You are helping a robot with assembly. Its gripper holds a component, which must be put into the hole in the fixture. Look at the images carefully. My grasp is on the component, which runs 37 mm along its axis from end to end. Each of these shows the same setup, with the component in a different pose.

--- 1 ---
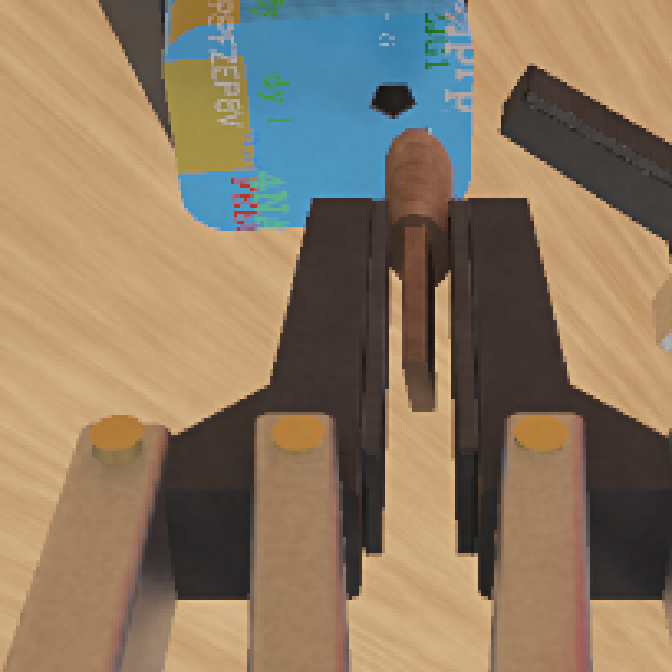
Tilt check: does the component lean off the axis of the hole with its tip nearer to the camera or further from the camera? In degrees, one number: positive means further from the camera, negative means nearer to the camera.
0.5
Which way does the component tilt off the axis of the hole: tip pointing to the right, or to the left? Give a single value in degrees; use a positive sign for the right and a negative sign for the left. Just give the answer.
5.1
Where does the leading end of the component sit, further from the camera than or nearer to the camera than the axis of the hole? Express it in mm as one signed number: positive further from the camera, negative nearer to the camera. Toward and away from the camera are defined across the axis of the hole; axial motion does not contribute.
0.4
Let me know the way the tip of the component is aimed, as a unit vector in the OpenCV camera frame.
[0.00, -0.70, 0.72]

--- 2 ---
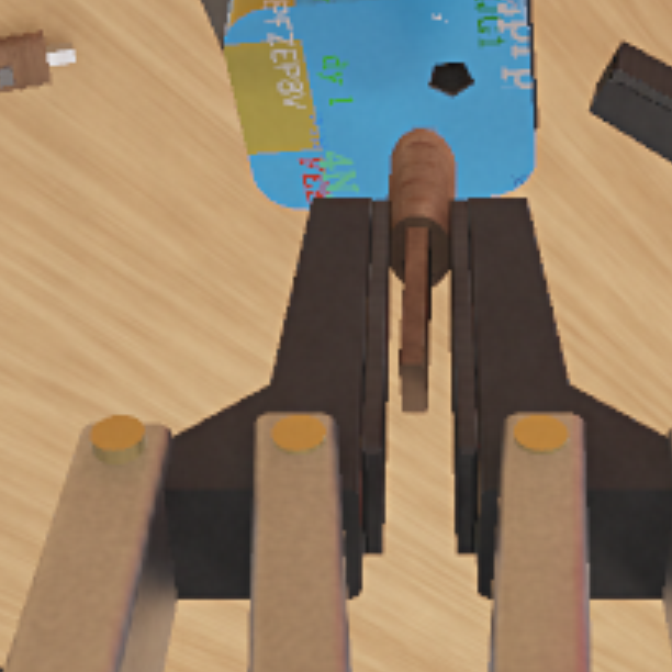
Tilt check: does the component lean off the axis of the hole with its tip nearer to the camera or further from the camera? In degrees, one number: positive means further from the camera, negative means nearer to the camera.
-0.8
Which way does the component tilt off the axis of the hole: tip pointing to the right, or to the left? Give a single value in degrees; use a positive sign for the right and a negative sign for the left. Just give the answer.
1.9
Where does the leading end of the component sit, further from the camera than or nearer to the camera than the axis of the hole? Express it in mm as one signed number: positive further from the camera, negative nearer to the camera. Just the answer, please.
0.2
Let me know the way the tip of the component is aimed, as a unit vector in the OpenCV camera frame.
[0.03, -0.71, 0.70]
